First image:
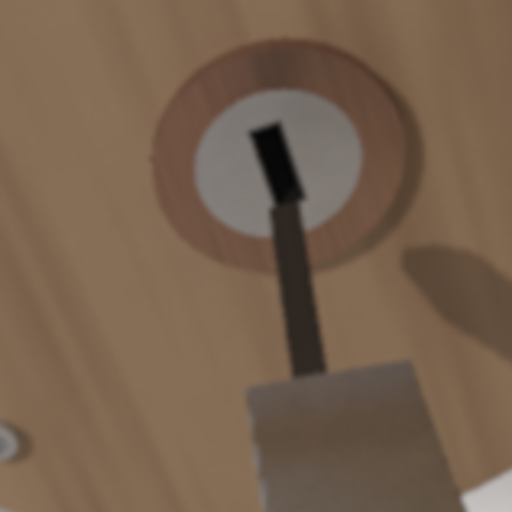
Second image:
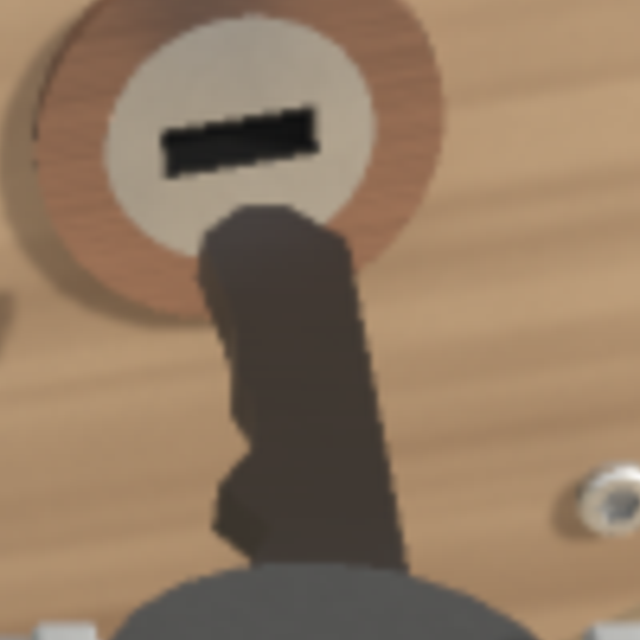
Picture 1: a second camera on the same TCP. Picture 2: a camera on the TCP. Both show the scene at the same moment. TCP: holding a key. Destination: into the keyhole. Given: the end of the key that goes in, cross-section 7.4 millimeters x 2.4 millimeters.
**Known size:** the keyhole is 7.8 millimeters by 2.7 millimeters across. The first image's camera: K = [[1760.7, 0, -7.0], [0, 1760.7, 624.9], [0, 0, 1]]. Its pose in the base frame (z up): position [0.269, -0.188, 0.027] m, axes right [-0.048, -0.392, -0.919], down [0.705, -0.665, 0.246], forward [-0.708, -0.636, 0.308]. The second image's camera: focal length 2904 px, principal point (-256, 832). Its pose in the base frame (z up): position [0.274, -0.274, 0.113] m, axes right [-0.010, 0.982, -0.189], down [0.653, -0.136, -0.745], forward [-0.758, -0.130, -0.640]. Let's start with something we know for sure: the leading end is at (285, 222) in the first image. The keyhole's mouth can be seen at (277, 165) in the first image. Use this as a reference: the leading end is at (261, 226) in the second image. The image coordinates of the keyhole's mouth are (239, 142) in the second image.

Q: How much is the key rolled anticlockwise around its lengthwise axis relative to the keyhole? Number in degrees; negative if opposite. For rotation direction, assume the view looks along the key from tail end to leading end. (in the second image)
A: -11

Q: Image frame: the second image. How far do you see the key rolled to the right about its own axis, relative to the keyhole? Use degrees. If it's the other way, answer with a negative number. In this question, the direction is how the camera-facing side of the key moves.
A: 11

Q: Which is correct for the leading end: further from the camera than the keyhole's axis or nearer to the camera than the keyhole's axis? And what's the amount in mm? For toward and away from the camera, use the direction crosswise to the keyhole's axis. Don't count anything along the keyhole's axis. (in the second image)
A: 0.0 mm

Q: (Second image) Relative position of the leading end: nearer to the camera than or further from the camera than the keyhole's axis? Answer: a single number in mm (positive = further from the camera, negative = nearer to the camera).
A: 0.0

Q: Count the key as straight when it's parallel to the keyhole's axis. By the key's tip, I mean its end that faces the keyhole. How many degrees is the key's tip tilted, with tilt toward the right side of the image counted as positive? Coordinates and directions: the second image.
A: 3°

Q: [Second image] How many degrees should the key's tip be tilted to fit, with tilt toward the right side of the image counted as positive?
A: -3°

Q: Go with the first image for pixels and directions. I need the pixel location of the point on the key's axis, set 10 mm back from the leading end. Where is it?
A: (297, 300)

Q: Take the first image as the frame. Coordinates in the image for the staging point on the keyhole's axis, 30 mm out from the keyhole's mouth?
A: (306, 391)

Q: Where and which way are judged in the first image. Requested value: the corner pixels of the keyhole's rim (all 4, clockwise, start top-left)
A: (247, 131), (280, 119), (307, 199), (275, 210)

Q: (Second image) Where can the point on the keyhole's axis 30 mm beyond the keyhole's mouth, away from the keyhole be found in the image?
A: (323, 477)

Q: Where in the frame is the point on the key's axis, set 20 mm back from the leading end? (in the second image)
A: (295, 463)

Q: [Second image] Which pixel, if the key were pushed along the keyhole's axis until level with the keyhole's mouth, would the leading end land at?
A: (240, 142)

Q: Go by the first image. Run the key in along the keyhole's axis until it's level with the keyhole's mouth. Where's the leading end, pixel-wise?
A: (277, 165)
